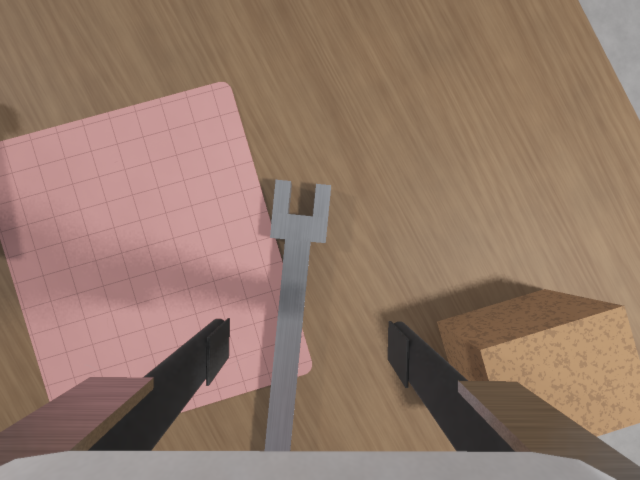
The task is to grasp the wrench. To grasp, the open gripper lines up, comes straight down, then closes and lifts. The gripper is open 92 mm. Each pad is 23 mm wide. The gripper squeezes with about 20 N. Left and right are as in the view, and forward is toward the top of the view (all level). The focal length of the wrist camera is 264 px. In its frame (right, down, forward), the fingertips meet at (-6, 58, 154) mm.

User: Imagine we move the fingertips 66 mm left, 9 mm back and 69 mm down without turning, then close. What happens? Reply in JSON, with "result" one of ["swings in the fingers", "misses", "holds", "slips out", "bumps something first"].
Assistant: {"result": "bumps something first"}

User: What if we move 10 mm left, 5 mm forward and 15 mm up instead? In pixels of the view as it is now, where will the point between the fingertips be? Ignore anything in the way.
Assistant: (290, 340)

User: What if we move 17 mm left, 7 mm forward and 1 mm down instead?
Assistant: (280, 326)
